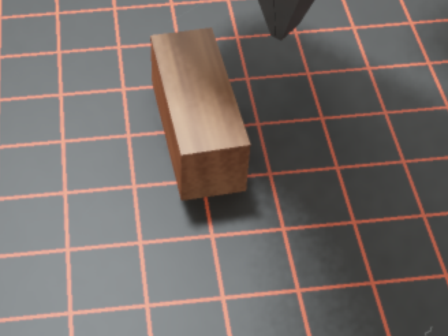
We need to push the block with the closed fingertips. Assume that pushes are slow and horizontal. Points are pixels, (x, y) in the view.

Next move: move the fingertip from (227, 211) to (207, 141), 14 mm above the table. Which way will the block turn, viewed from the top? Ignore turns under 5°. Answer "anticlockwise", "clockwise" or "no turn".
no turn
